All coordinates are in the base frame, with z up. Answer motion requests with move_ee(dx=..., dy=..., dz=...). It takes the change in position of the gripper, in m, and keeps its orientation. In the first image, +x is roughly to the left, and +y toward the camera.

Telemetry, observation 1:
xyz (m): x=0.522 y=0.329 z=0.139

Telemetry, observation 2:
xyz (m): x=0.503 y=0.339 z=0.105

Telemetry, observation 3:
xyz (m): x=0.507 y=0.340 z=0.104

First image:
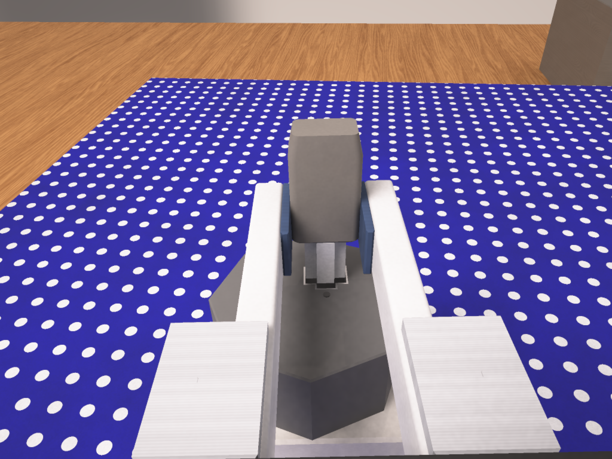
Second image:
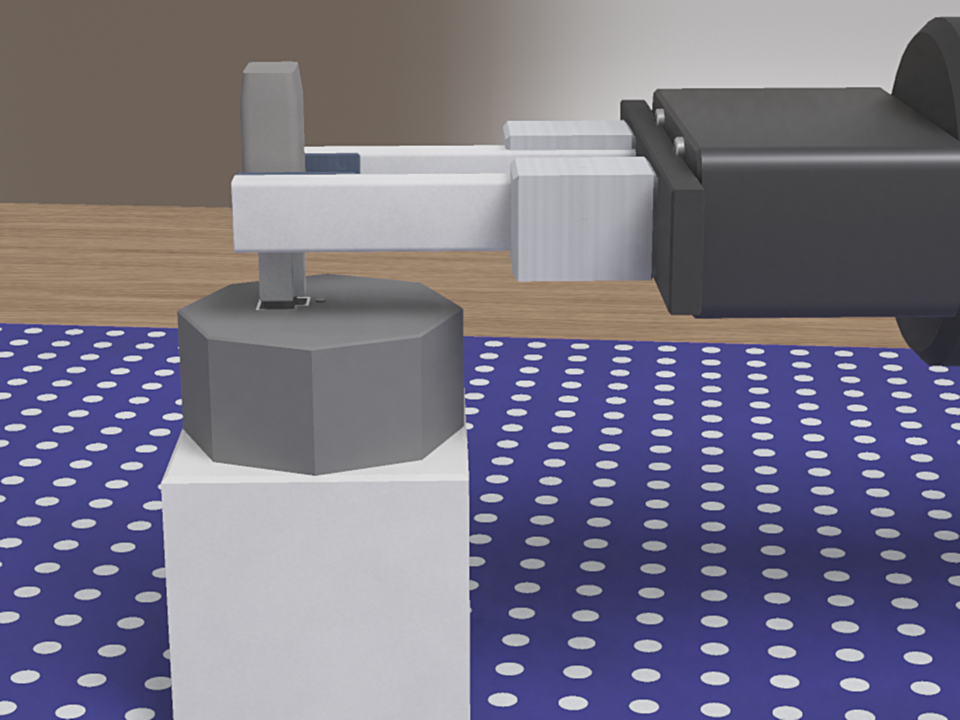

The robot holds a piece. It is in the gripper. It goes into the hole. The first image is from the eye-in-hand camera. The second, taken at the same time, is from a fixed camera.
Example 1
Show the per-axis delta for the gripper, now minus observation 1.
x=-0.015 y=0.011 z=-0.035
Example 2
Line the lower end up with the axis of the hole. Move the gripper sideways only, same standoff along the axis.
move_ee(dx=0.000, dy=0.000, dz=0.000)
